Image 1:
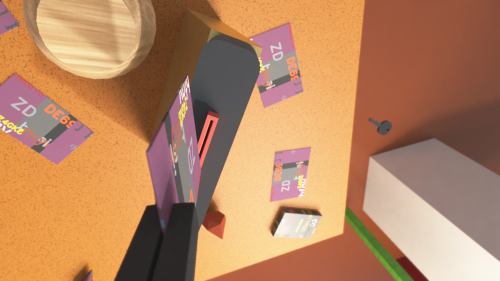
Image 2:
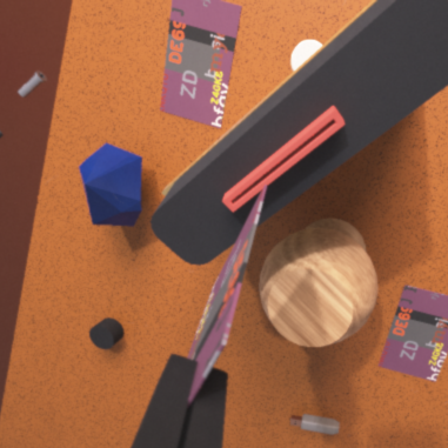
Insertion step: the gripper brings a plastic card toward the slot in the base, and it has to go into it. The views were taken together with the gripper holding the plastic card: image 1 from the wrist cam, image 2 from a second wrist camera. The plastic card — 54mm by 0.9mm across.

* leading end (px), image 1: (194, 126)
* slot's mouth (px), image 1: (198, 159)
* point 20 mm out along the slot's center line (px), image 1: (194, 175)
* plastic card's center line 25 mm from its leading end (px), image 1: (189, 146)
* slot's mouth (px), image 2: (279, 165)
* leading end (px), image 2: (237, 240)
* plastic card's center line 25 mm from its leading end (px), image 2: (226, 274)
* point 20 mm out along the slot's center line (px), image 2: (277, 183)
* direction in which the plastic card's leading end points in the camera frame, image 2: [0.04, -0.56, 0.83]
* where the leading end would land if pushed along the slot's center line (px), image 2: (243, 218)
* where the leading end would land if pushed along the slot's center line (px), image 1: (198, 114)
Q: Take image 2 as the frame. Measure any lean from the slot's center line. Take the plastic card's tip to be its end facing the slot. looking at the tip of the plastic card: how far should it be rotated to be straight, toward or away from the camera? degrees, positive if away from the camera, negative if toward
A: -2°
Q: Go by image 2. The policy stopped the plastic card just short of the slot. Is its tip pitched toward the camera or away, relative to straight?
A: Its tip is pitched away from the camera.
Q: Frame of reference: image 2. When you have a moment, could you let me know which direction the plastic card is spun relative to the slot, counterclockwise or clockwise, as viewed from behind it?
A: Counterclockwise
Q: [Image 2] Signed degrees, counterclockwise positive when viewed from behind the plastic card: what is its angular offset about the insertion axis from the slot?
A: +24
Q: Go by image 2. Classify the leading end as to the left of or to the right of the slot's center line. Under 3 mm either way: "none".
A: left
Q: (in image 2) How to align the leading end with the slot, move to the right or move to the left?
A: right
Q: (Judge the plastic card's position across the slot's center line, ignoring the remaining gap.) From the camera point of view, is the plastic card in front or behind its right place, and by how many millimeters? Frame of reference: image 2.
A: Behind, 28 mm
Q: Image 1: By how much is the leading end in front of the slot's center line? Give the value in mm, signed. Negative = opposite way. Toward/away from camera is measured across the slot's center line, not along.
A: 29
